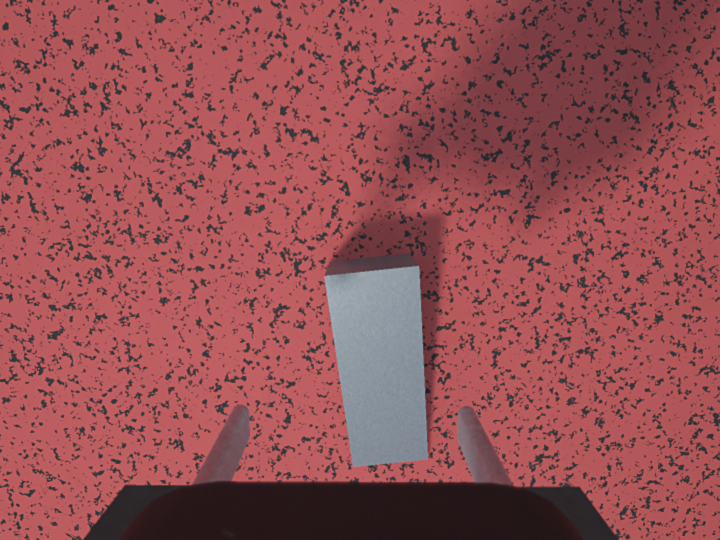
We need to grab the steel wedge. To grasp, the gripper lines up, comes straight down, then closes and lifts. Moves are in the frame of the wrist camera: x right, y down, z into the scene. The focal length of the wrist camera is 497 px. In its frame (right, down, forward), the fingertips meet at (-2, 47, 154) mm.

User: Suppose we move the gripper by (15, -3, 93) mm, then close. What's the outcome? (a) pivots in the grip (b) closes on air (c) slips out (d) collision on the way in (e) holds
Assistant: e

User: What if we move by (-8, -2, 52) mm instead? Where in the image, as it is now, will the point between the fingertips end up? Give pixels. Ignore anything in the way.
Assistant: (335, 381)

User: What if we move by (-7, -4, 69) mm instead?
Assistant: (340, 366)

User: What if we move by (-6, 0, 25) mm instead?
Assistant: (338, 401)

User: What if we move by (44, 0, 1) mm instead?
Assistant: (494, 422)

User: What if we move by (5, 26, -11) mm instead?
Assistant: (371, 525)
